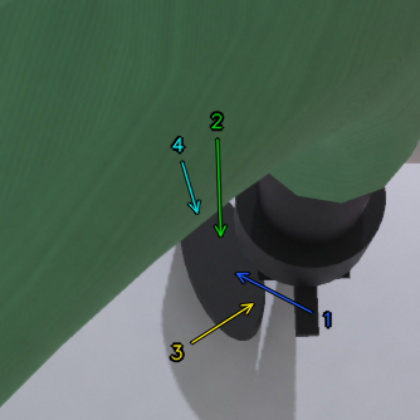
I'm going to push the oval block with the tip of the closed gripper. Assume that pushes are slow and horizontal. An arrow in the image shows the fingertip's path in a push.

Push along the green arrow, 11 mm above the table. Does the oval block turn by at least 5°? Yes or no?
Yes
